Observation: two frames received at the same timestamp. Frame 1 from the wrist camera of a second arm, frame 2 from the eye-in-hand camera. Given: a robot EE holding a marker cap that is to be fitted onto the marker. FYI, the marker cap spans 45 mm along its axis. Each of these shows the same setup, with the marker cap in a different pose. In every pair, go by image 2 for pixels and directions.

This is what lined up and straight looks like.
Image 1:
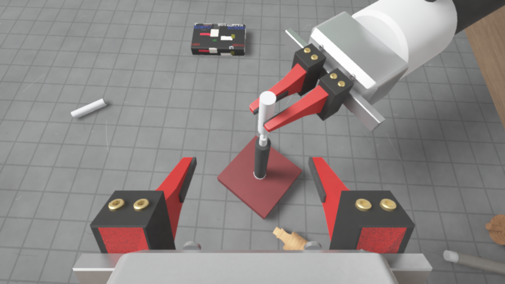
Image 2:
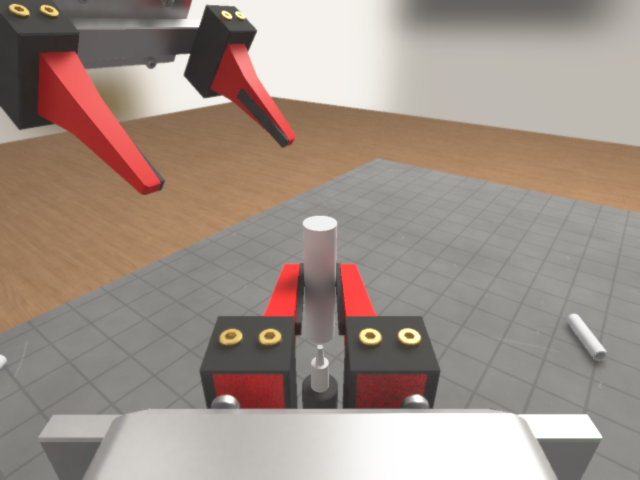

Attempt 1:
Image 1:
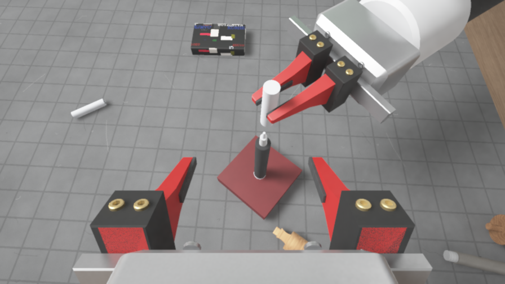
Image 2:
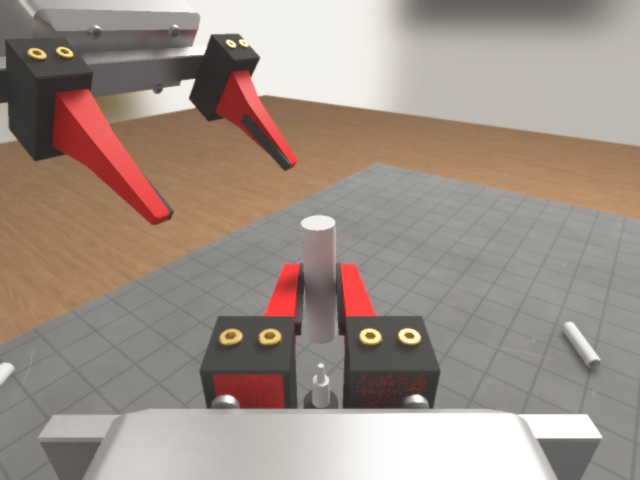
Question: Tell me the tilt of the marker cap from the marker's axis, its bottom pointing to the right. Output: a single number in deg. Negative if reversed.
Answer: +2
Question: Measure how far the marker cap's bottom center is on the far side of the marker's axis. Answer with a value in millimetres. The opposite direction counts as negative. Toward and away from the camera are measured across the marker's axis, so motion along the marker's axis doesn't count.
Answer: -2
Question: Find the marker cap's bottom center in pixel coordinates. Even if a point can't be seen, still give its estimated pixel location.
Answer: (321, 334)
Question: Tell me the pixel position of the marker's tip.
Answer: (320, 365)
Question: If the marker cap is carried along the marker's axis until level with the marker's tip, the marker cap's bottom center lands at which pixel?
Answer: (321, 369)

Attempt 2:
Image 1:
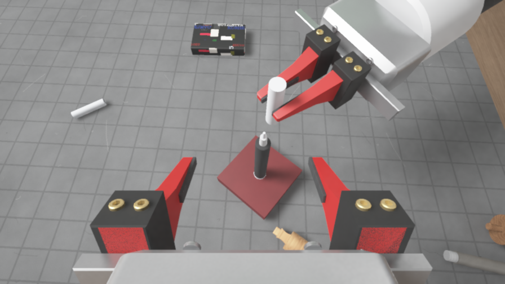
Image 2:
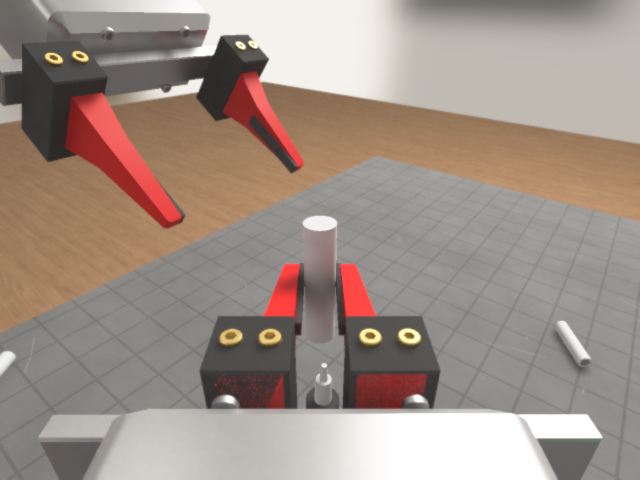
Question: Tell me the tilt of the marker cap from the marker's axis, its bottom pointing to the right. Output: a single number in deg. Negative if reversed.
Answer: +1
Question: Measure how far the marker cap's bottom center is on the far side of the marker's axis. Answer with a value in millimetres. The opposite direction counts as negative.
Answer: -5
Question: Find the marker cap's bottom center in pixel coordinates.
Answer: (319, 334)
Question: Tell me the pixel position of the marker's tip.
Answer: (324, 365)
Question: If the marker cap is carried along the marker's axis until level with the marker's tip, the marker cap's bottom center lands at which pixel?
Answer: (318, 375)

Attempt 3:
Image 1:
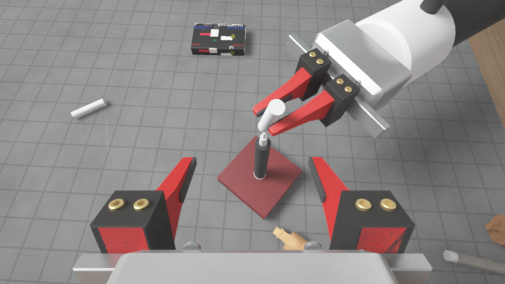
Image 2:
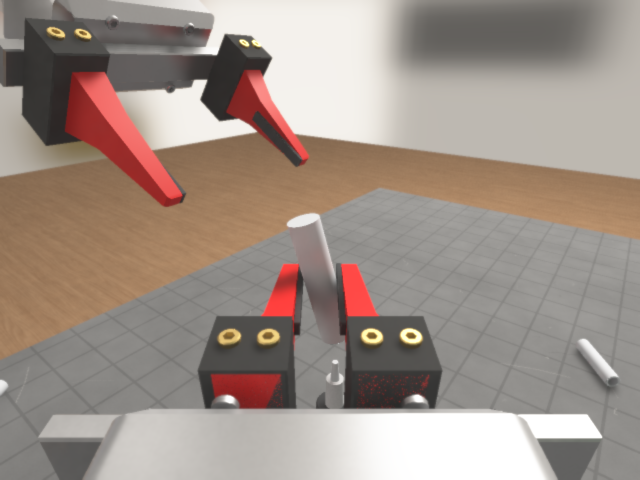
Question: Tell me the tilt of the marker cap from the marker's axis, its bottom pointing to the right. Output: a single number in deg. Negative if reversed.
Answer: +14
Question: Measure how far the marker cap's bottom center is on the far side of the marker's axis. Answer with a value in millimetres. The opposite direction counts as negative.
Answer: 0
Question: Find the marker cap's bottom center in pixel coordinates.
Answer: (335, 335)
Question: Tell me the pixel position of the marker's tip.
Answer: (335, 361)
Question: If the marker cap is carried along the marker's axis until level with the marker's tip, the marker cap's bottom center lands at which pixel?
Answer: (335, 361)
